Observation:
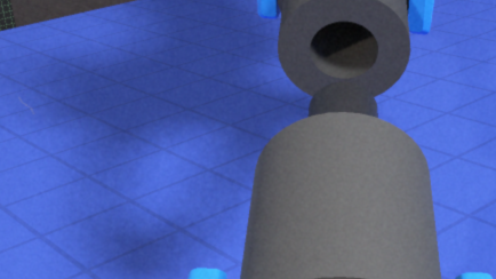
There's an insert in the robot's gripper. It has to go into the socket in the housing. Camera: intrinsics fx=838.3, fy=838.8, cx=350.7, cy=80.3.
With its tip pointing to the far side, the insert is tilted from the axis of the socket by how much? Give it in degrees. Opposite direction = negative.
0

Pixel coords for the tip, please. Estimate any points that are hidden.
(343, 108)

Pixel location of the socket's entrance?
(344, 50)

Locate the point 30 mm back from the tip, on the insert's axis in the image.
(341, 252)

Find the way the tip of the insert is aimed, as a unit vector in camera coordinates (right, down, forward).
[0.00, -0.58, 0.81]

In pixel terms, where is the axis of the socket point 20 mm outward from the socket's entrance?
(343, 123)

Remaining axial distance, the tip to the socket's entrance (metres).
0.0163 m

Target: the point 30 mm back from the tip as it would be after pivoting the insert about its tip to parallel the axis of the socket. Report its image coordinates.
(341, 252)

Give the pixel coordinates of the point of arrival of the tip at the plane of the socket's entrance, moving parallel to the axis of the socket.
(344, 50)
